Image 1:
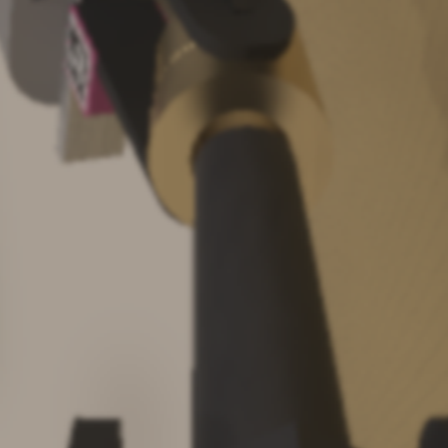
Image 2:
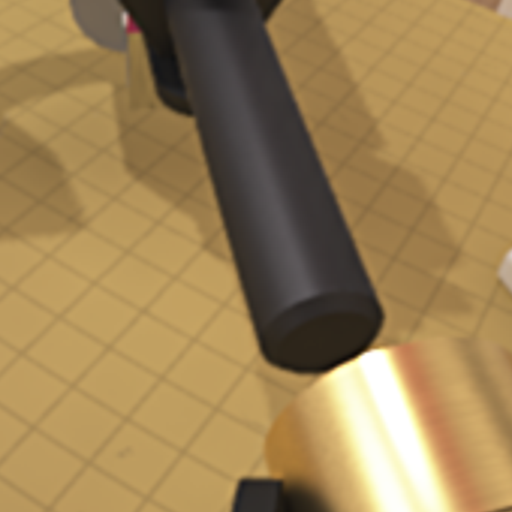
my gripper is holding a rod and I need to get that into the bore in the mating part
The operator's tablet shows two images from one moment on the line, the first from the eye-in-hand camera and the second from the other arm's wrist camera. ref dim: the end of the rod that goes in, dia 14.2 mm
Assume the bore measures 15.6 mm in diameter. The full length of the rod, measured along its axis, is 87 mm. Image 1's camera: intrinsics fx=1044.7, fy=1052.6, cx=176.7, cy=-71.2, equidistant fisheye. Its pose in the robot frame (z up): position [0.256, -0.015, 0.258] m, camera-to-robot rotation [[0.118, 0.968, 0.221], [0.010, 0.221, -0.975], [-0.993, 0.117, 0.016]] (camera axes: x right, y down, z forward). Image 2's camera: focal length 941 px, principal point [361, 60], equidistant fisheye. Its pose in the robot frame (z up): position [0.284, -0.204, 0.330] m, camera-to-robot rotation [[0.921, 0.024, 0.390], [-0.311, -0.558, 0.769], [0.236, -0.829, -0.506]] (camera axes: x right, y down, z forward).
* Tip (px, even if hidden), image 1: [245, 168]
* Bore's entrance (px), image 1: [241, 159]
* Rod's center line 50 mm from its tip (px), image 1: [266, 396]
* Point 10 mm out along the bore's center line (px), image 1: [244, 190]
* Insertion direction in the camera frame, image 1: [0.01, -0.22, 0.97]
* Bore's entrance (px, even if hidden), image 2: [395, 421]
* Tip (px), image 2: [326, 344]
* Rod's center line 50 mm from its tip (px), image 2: [231, 70]
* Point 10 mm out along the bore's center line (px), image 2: [365, 347]
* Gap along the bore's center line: 11 mm
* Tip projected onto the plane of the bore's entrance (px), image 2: [358, 428]
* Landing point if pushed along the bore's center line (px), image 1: [241, 134]
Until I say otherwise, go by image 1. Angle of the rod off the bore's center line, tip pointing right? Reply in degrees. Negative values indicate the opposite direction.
0
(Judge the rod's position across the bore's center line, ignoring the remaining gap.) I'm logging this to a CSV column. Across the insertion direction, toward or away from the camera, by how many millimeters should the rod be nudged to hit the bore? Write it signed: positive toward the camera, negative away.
-4
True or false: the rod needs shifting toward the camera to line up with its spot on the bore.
False
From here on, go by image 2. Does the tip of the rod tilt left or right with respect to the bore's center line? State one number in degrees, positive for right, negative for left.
0
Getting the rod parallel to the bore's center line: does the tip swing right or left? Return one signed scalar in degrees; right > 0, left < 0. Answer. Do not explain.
0
